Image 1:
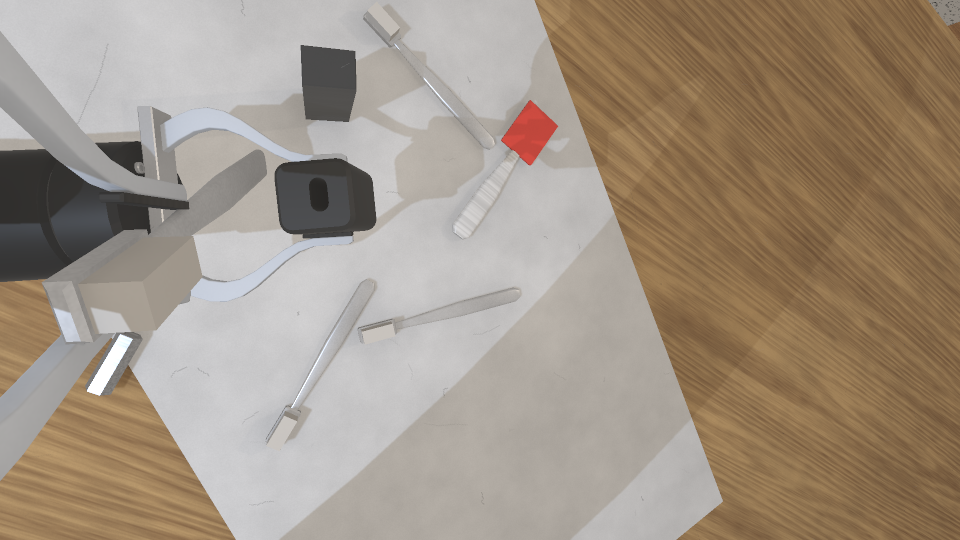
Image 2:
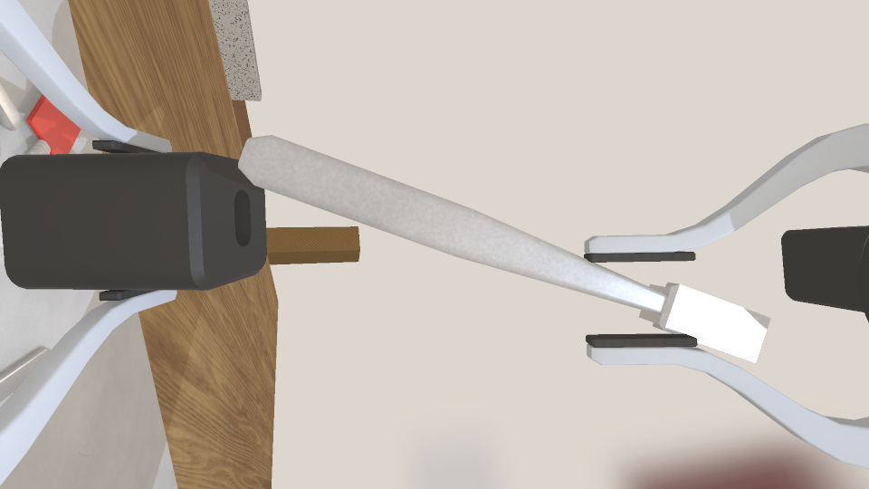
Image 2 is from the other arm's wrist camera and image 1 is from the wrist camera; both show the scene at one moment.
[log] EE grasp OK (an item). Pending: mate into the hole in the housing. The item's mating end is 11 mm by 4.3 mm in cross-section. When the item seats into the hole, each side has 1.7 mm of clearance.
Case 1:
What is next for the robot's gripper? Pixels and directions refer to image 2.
Swing the item's tail end 21° toward the top of the picture and 8° toward the viewer, pivoting on its leading end. Turn it 5° anticlockwise, as seen from its tail end. Move the item 15 mm toward the bottom of the picture and 17 mm away from the viewer. Then slide it straight in.

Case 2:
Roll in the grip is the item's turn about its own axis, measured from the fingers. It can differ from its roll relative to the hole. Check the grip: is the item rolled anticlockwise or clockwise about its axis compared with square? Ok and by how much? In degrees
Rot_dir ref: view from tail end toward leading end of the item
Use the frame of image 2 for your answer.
anticlockwise, 1°

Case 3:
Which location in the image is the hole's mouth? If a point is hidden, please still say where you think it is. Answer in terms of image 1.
(318,194)

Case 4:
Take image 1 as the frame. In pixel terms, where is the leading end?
(262,161)

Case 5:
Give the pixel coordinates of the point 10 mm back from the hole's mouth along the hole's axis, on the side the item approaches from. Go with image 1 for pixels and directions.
(310,192)

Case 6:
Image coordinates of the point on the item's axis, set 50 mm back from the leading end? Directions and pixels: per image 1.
(220,194)

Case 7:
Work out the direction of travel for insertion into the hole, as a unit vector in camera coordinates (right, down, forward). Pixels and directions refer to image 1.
[0.00, -0.06, 1.00]

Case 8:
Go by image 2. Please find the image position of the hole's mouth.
(242,218)

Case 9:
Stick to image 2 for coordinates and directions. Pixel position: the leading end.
(244,153)

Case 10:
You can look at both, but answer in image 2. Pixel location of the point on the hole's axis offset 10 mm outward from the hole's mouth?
(281,218)

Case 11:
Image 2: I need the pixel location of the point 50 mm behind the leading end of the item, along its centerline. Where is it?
(471,235)

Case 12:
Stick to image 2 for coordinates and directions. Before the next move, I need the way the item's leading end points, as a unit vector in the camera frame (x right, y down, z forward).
[-0.94, -0.33, -0.10]

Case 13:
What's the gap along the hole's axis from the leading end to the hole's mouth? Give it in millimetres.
10 mm

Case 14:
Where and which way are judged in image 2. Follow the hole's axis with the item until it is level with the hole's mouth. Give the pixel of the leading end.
(196,154)

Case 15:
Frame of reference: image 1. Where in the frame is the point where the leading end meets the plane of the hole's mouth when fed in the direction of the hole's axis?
(273,165)

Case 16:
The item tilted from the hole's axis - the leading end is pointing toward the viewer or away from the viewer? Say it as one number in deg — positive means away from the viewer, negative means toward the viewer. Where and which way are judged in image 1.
16

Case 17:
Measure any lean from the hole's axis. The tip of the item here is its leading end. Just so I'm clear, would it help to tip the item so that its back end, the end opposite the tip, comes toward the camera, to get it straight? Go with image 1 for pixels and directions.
No
